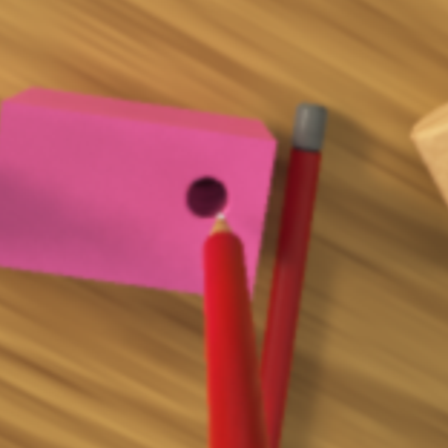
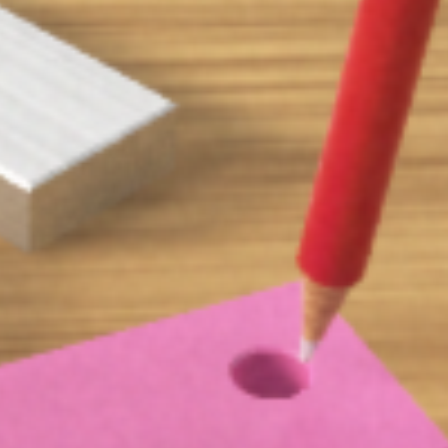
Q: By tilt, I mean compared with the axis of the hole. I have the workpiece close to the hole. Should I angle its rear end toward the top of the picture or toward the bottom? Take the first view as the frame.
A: Top

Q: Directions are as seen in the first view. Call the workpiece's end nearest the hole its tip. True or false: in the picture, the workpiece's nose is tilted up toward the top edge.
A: True

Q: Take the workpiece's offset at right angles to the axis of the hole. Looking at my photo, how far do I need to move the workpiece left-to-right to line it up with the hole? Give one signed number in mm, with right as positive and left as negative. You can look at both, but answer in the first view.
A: -2.5 mm

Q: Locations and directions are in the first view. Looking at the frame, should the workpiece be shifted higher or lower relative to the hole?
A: Higher
